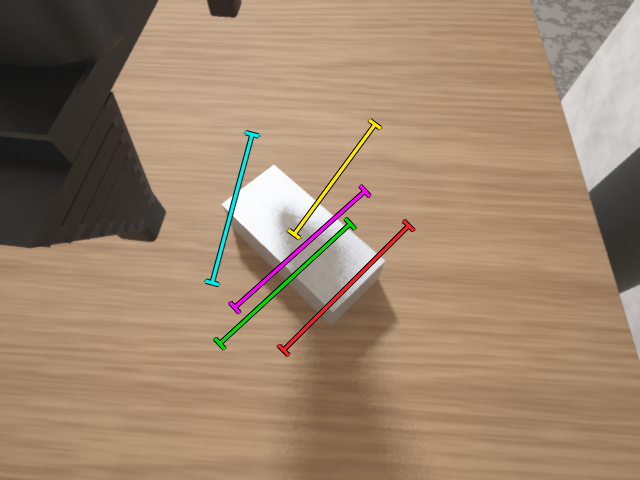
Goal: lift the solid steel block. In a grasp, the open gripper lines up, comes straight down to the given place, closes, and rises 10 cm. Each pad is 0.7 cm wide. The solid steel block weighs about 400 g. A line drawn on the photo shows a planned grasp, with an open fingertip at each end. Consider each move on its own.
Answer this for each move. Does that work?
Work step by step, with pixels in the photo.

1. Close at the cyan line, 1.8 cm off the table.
Open fingertips: [212, 282] and [252, 134]
Way in: clear.
The fingers overlap it by 0.4 cm from their tips.
They meet a corner or a slope.
That's too steep for friction to hold.
Answer: No.

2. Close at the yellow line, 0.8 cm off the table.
Open fingertips: [294, 234] and [375, 124]
Way in: a finger hits the solid steel block at [299, 225].
Answer: No.
